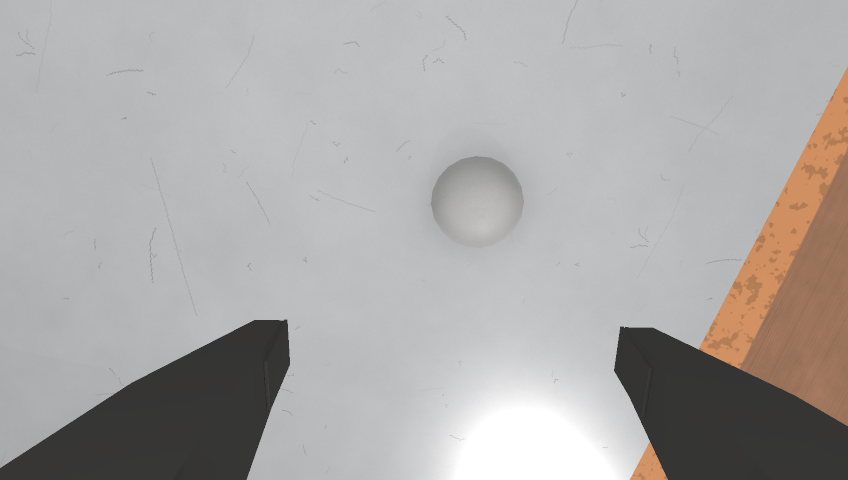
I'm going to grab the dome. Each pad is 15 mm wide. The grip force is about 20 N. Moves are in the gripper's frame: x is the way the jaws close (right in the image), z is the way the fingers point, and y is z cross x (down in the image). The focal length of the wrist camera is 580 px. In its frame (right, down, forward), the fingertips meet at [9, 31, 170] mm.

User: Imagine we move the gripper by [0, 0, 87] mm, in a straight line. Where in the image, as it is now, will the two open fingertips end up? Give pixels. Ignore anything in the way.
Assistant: [333, 245] and [553, 249]

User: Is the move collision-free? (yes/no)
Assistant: yes

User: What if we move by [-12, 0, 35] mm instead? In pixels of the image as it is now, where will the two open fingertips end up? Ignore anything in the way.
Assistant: [277, 293] and [551, 298]

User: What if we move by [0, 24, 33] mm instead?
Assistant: [312, 356] and [579, 362]
